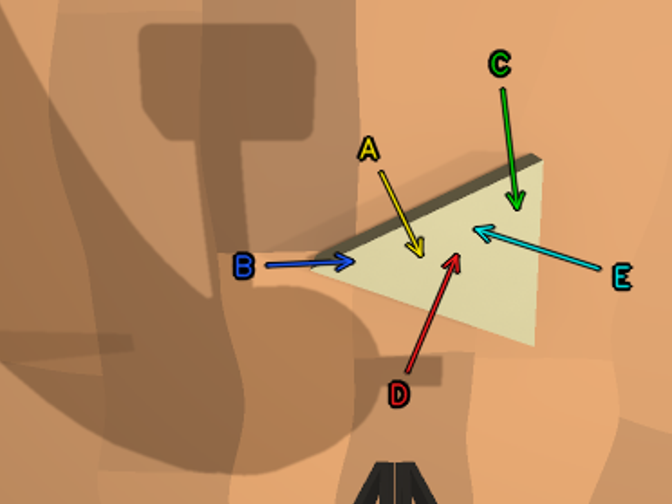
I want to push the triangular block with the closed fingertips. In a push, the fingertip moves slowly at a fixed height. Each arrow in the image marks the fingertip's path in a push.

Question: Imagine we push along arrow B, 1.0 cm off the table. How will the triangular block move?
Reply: It slides along with almost no turn.

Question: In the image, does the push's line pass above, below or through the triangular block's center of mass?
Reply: Through it

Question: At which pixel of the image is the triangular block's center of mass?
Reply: [458, 255]

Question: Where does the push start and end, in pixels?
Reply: From [267, 265] to [351, 261]
